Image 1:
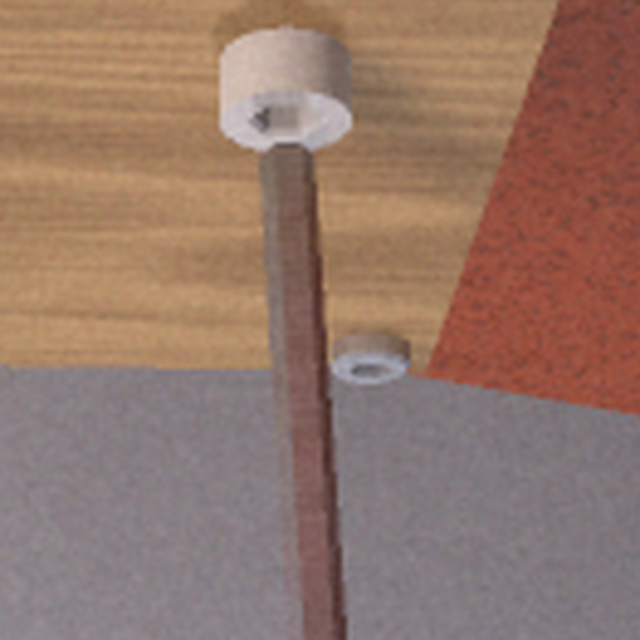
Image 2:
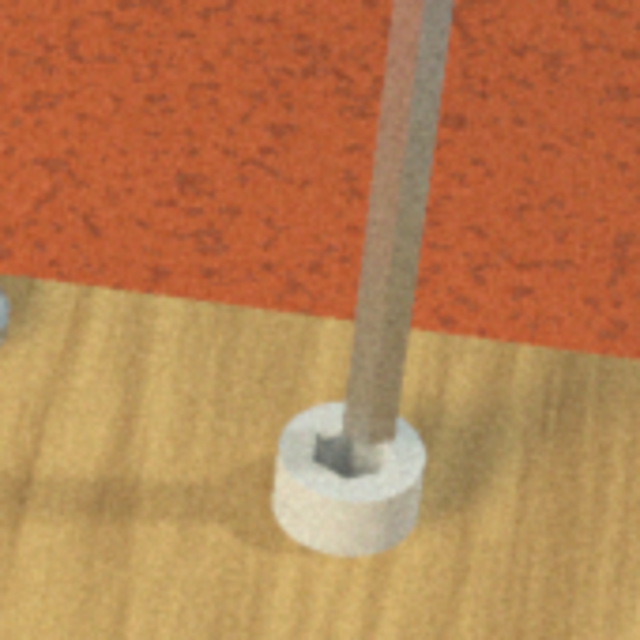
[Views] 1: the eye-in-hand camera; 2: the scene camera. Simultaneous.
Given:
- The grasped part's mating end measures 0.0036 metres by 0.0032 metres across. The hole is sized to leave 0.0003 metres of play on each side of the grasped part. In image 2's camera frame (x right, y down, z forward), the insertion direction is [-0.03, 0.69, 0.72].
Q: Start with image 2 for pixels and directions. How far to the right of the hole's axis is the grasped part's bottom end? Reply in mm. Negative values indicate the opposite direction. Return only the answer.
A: 1
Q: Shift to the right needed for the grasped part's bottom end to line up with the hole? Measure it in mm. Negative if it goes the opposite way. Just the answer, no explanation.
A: -1
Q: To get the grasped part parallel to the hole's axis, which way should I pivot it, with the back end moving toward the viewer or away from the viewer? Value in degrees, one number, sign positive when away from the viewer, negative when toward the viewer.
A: -3
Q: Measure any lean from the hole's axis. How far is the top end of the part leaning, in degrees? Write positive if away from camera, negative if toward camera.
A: +3°
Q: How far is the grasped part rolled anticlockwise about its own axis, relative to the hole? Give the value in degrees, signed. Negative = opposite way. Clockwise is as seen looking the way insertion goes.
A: 1
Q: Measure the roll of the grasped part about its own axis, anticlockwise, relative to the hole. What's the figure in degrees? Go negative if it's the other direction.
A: 1
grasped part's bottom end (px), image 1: [286, 152]
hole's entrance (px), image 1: [286, 122]
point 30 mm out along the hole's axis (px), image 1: [290, 567]
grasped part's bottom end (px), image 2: [368, 430]
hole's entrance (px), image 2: [351, 451]
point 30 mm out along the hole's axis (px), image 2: [403, 43]
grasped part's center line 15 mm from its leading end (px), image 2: [394, 225]
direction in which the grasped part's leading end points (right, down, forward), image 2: [-0.04, 0.73, 0.69]
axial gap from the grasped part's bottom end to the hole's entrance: 2 mm
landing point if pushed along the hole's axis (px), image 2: [365, 452]
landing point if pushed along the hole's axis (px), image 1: [286, 128]
